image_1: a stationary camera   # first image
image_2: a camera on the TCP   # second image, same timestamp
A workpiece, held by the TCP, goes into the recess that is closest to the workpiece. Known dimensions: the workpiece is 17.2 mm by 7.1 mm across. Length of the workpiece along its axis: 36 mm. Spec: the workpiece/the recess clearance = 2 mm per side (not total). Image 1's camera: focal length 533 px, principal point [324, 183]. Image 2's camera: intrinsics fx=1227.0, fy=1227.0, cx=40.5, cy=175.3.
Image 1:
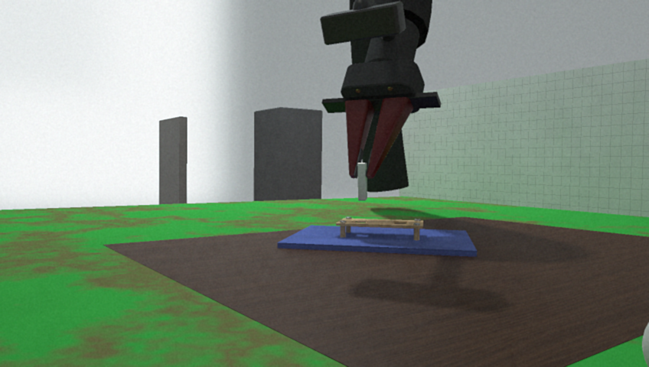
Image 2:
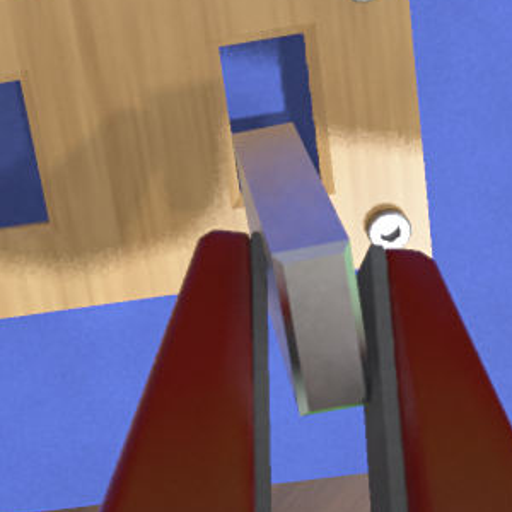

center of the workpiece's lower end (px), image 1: [362, 200]
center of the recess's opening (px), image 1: [359, 221]
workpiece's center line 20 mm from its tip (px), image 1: [362, 179]
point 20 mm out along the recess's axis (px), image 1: [360, 200]
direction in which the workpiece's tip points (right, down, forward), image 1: [0.02, 1.00, 0.04]
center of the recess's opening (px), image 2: [272, 118]
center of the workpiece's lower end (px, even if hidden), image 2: [272, 193]
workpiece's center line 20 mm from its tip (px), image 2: [299, 263]
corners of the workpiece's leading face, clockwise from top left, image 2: [238, 137], [285, 128], [305, 248], [260, 256]
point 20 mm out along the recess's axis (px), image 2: [289, 172]
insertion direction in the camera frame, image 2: [0.07, -0.36, 0.93]
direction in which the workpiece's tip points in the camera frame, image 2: [0.04, -0.35, 0.94]
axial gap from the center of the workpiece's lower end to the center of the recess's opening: 19.8 mm
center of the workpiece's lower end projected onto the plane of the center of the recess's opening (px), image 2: [256, 138]
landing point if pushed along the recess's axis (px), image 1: [362, 221]

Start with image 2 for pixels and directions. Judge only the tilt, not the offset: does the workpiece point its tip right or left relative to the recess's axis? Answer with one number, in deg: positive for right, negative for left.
-2

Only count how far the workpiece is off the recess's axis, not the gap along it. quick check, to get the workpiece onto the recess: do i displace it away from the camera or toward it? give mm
toward the camera, 2.1 mm

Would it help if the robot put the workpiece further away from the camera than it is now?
No

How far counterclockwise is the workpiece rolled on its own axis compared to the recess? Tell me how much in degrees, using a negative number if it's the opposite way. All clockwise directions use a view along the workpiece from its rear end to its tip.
2

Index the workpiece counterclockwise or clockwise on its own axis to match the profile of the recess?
clockwise

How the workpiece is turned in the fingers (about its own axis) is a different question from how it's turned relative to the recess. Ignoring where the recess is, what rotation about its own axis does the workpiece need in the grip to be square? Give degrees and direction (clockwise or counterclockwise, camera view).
18° clockwise
